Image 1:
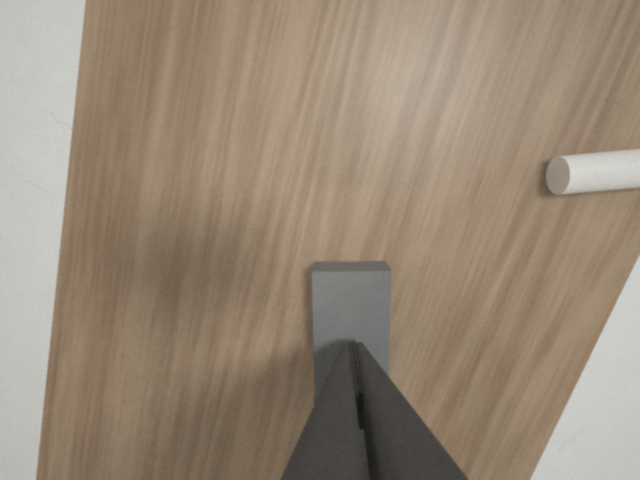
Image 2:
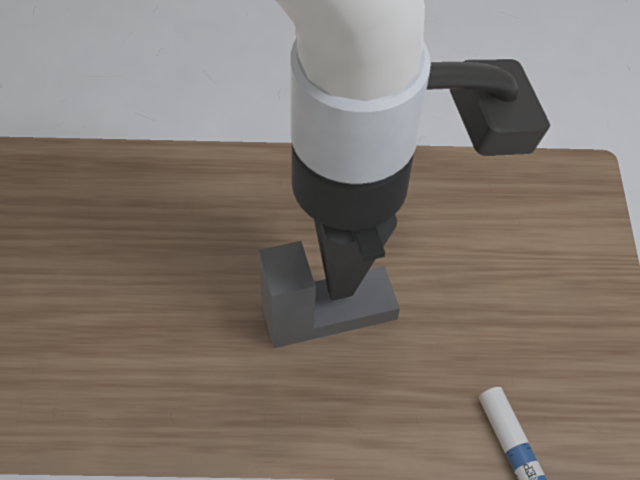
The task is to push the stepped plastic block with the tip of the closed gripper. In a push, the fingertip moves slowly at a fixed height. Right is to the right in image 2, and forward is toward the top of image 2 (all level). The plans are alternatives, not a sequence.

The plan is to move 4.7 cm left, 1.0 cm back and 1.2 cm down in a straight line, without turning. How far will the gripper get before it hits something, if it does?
About 1.0 cm

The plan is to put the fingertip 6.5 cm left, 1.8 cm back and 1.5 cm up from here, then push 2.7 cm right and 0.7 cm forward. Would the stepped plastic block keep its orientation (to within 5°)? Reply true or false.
true

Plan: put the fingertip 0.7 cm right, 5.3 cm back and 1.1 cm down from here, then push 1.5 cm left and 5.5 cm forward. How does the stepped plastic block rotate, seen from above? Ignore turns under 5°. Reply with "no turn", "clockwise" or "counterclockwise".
counterclockwise

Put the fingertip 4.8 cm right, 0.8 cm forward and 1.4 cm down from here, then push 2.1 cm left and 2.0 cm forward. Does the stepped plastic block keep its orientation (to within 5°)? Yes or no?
No

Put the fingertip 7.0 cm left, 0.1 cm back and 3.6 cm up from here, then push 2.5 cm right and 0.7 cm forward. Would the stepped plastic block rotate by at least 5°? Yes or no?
Yes

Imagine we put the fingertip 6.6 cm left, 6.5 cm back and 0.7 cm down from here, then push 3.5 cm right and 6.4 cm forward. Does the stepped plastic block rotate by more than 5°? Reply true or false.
true
